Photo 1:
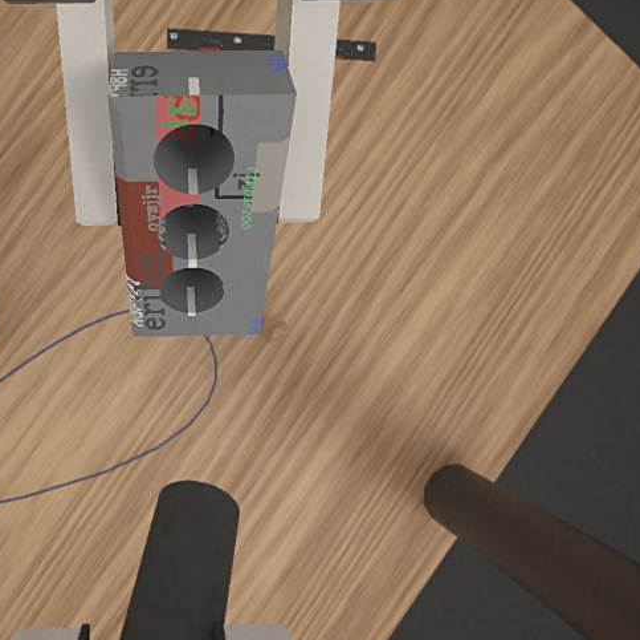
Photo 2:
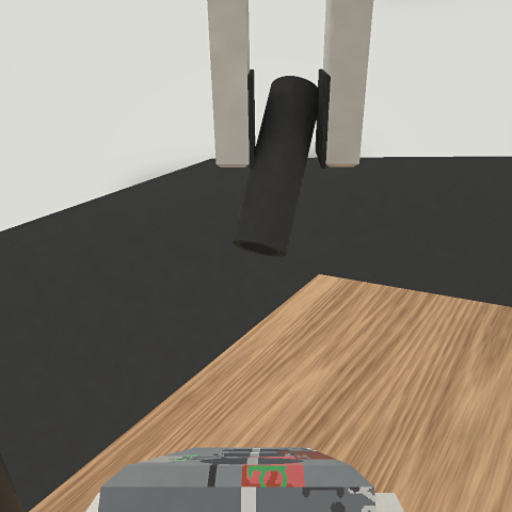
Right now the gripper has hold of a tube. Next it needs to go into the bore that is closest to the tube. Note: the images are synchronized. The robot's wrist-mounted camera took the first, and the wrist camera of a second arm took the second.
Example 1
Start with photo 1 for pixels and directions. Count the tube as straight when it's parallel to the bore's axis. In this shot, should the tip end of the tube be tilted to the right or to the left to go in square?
It should be tilted to the left.
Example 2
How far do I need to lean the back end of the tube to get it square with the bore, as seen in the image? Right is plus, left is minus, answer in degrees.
12.4°
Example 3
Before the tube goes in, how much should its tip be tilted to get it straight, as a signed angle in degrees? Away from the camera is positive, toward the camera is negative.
-10.6°
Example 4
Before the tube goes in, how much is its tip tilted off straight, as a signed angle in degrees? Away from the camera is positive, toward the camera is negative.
+10.6°
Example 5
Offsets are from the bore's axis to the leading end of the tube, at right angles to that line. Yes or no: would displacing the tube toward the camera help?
Yes
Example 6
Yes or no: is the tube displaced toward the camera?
No
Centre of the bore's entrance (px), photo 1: (192, 291)
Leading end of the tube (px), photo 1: (198, 506)
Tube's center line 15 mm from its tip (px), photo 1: (184, 575)
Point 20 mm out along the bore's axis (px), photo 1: (194, 349)
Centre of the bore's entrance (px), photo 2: (255, 450)
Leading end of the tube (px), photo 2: (258, 248)
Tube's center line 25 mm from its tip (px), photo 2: (276, 174)
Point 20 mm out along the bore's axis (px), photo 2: (256, 368)
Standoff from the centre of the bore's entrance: 57.0 mm
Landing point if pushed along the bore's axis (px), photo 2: (257, 449)
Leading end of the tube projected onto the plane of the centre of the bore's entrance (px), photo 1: (190, 305)
